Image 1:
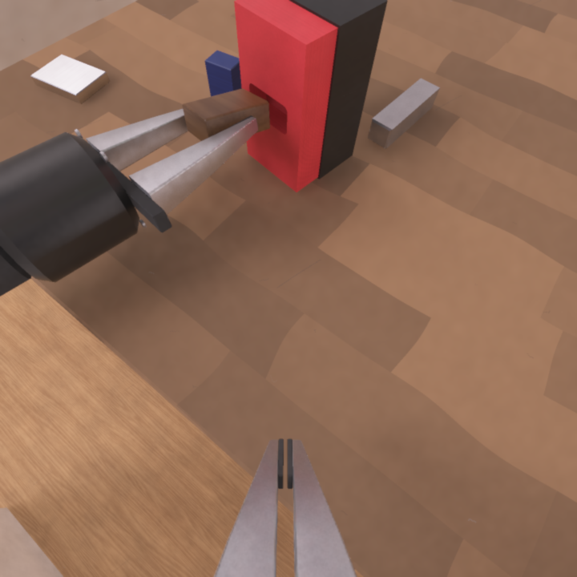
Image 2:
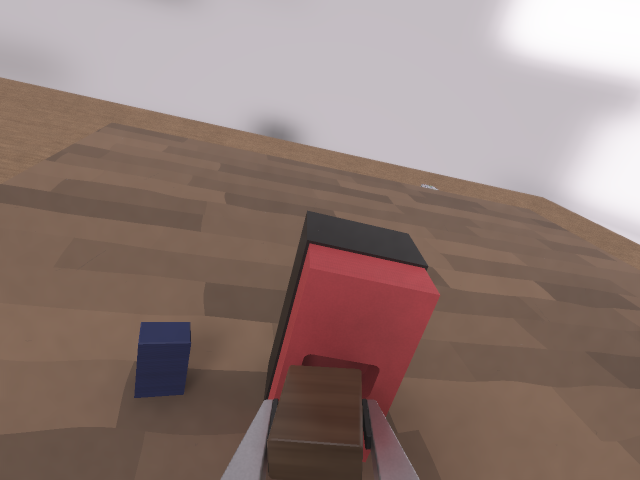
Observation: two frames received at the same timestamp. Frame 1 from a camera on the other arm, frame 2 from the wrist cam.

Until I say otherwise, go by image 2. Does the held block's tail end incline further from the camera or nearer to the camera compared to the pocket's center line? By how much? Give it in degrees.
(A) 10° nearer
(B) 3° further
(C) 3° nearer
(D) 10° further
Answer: A
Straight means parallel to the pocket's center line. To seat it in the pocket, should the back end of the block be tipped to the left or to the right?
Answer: right
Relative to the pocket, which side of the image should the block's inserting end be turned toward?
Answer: Left
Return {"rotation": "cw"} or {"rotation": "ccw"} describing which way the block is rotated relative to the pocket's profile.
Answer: {"rotation": "ccw"}
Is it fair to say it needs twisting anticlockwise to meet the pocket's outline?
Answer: No
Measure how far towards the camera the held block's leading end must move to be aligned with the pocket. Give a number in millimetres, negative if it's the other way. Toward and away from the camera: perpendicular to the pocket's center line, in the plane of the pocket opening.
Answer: -1.4
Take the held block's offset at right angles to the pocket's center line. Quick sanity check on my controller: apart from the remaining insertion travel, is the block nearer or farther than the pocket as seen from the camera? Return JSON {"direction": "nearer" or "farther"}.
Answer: {"direction": "nearer"}
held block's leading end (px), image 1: [256, 108]
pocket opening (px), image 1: [268, 109]
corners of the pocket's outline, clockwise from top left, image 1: [248, 81], [287, 108], [286, 136], [250, 109]
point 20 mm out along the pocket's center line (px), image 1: [243, 124]
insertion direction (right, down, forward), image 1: [0.72, -0.60, 0.34]
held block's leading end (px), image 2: [324, 383]
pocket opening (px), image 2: [337, 376]
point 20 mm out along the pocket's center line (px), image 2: [341, 415]
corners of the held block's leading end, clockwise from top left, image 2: [288, 364], [361, 368], [360, 401], [289, 397]
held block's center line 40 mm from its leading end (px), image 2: [314, 461]
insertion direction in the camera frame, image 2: [-0.03, -0.41, 0.91]
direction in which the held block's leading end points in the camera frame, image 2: [0.09, -0.26, 0.96]
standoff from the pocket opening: 4.4 mm
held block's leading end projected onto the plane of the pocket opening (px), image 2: [324, 375]
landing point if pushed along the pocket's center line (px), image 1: [261, 105]
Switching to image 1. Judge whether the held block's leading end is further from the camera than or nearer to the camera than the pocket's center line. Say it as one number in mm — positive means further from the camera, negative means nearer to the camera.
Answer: 4.6
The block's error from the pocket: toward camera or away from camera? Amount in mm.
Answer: Away from camera, 4.6 mm.
